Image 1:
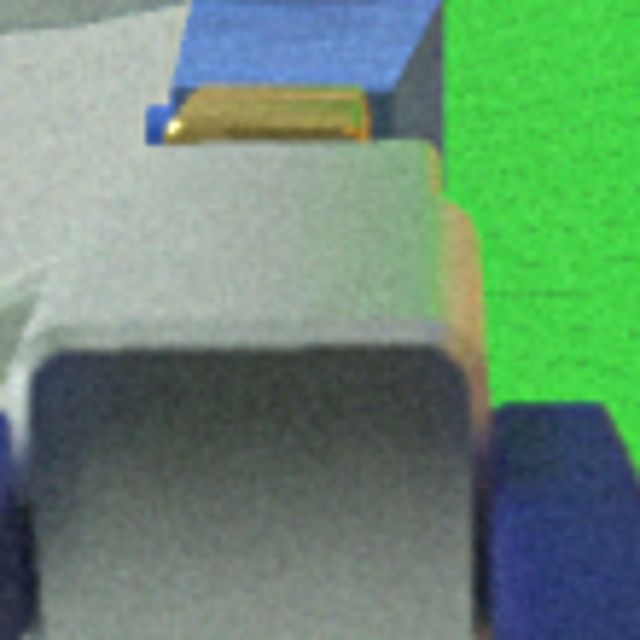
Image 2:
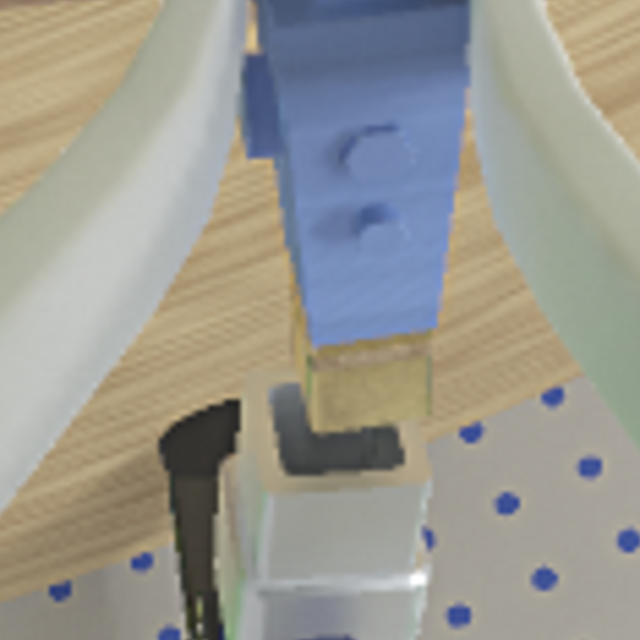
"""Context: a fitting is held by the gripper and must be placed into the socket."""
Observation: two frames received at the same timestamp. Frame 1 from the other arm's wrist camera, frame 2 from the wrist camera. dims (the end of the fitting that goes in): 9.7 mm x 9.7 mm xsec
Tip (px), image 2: [360, 385]
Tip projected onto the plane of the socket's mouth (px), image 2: [352, 440]
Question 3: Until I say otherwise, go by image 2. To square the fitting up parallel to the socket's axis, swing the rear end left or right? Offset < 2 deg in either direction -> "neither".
Right
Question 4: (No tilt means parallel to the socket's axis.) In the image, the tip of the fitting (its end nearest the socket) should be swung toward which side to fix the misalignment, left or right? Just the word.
left
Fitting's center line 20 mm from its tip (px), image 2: [357, 213]
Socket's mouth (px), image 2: [335, 426]
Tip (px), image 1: [262, 221]
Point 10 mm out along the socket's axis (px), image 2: [345, 351]
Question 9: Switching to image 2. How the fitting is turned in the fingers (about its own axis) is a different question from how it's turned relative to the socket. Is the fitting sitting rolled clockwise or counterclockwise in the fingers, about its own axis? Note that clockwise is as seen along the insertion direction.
Counterclockwise
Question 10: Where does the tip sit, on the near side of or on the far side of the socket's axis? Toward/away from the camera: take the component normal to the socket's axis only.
Near side
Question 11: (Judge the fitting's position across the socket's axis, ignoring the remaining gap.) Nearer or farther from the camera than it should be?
nearer
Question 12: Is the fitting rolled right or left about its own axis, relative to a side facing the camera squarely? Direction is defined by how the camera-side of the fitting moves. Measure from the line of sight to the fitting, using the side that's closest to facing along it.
Right
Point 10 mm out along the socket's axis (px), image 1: [300, 228]
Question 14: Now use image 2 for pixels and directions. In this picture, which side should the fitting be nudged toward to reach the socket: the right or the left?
It should be nudged toward the left.
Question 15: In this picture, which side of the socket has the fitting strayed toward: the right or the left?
It has strayed toward the right.
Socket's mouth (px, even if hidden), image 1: [291, 290]
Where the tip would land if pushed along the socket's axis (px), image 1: [254, 266]
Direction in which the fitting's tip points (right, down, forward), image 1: [-0.02, 0.30, -0.95]
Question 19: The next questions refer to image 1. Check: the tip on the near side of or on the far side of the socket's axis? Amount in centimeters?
0.08 cm to the near side
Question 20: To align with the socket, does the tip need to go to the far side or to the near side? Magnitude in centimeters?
0.08 cm to the far side
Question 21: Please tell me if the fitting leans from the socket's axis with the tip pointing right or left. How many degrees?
3 deg left
